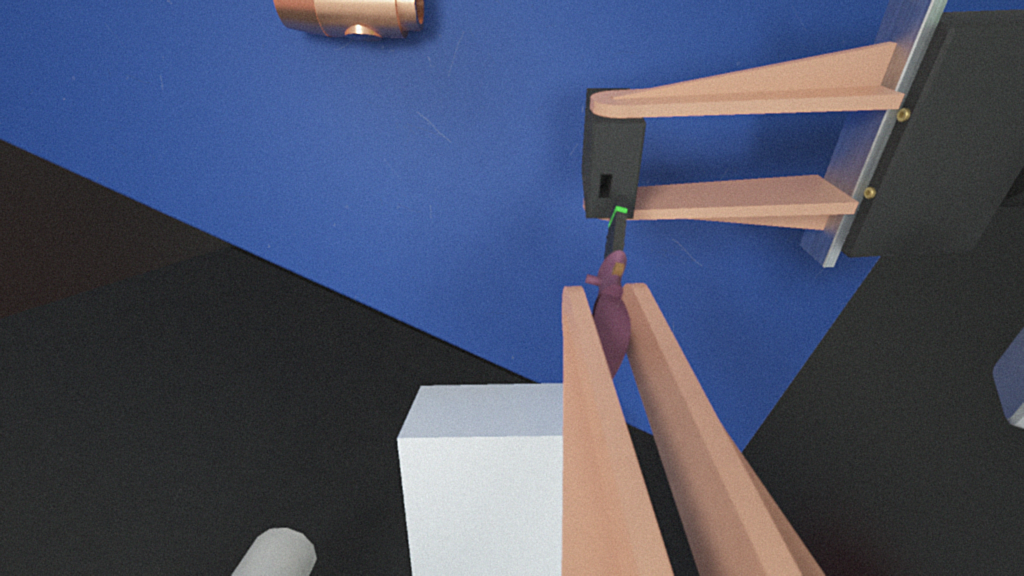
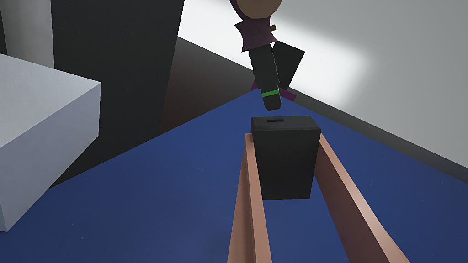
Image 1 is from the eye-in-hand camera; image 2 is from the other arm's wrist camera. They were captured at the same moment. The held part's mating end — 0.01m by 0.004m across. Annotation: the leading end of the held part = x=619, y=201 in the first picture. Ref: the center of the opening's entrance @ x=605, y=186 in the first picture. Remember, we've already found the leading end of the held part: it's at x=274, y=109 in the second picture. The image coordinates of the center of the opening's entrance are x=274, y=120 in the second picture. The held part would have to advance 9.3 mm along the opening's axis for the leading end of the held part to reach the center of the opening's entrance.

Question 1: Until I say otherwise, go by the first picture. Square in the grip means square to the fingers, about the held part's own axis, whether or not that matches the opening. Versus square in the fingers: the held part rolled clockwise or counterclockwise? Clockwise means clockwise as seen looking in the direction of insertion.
clockwise

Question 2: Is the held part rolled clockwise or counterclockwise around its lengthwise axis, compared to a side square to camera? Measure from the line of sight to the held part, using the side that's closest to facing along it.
clockwise

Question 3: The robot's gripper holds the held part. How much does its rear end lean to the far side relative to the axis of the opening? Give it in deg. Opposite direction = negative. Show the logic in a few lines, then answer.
Leading end at x=619, y=201
50 mm back along its center line: x=608, y=299
If it were straight, that would be at x=635, y=270
The difference has a component of 26.9 px to the far side
At about 2.52 px/mm, that's 26.9 / 2.52 = 10.7 mm
Its rear end leans asin(10.7 / 50) = 12° that way, so its leading end points to the near side
Answer: 12

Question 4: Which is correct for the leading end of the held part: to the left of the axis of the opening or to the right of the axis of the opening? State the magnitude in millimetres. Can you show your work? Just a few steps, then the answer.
Leading end at x=619, y=201, opening at x=605, y=186
Gap along the axis ≈ 9.3 mm
Pushed straight in, it lands at x=617, y=191
Its miss has a component of 10.6 px right
Scale that way ≈ 2.51 px/mm
Offset = 10.6 / 2.51 = 4.2 mm
Answer: right, 4.2 mm

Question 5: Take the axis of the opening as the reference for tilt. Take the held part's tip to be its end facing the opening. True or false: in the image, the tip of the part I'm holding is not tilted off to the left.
True

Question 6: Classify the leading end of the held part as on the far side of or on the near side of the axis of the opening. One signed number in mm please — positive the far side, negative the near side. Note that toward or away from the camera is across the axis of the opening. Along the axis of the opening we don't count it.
3.1

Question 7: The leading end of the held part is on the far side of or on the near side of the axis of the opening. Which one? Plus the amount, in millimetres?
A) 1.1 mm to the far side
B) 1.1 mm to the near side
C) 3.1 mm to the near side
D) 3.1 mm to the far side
D

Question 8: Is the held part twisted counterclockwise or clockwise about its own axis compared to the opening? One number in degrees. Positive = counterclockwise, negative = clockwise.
-12

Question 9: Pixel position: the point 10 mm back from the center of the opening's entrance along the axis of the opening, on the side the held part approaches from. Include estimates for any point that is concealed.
x=607, y=197

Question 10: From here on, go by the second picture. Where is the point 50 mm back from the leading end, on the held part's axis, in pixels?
x=253, y=22

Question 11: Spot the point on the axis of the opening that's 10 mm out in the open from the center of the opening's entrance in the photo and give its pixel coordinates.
x=275, y=105

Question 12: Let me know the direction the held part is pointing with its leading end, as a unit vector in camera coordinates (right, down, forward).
[0.28, 0.91, 0.30]

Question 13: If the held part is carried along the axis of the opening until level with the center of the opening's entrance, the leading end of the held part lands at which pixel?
x=273, y=123
